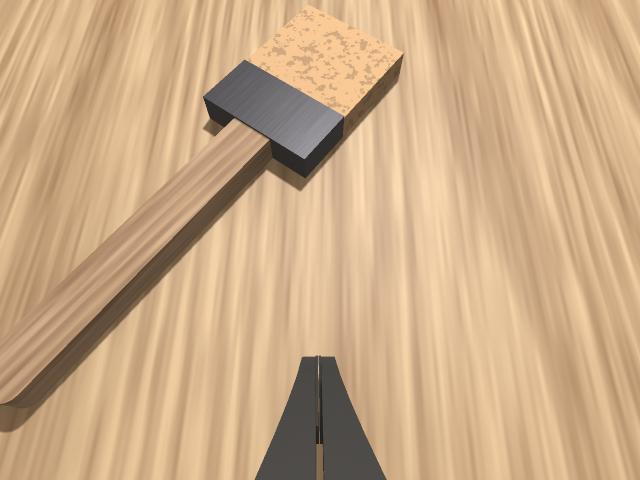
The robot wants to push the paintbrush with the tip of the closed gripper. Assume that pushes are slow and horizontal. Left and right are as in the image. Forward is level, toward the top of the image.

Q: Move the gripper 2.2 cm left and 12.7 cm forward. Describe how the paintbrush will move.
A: It slides, and turns counterclockwise by about 15° (seen from above).

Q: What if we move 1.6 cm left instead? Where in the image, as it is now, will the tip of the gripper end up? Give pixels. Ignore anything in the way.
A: [267, 363]
